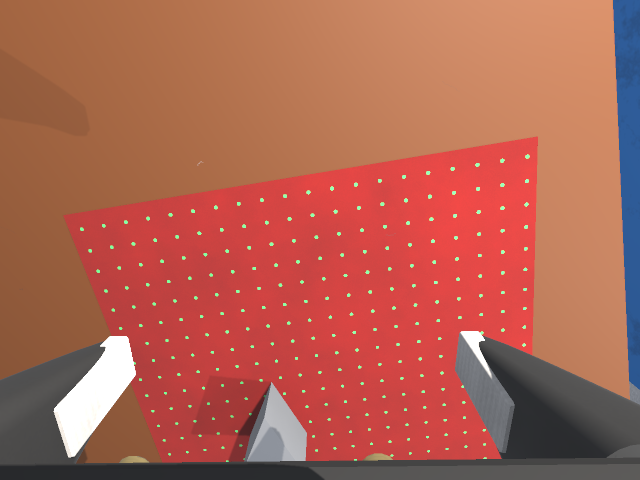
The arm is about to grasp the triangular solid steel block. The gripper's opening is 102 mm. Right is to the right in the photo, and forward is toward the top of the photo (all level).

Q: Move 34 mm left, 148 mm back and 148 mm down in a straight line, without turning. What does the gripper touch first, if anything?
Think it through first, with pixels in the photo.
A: Path of the gripper's tip: (293, 353) to (271, 394)
Height above the table: 132 mm to -16 mm
After 190 mm, a finger hits the table at (344, 398).
Answer: The table
